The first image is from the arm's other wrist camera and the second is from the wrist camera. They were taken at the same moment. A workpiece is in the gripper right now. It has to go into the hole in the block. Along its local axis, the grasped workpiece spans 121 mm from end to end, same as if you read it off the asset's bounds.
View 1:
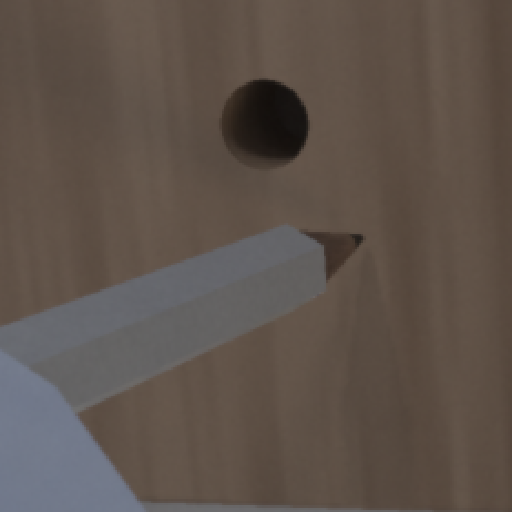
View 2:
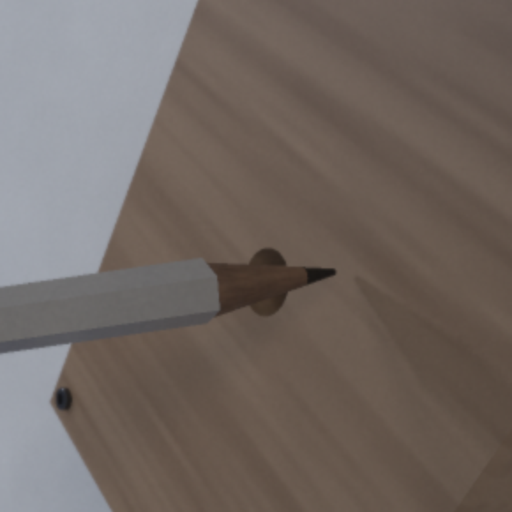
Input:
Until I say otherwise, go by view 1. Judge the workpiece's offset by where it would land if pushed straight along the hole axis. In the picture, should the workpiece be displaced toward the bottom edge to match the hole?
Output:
No
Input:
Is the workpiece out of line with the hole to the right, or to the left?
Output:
right
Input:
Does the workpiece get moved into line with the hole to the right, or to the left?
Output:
left
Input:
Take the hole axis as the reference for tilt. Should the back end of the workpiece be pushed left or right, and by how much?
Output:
Right, 13°
